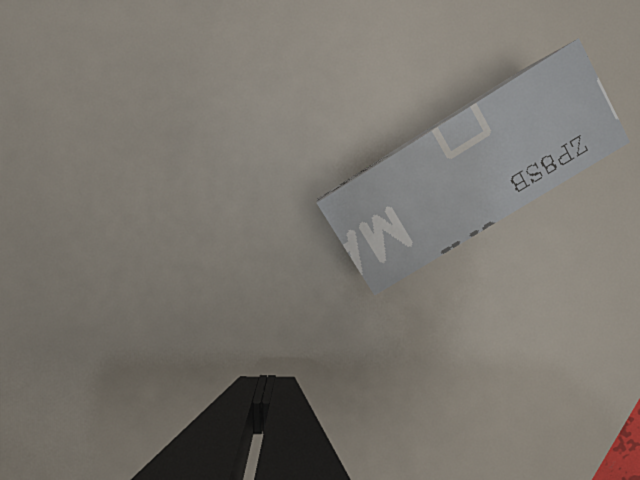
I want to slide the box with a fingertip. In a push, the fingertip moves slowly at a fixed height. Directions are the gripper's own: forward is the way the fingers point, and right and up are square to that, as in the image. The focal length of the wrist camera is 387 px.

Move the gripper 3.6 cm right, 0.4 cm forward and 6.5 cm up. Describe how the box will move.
It slides, and turns clockwise by about 15° (seen from above).
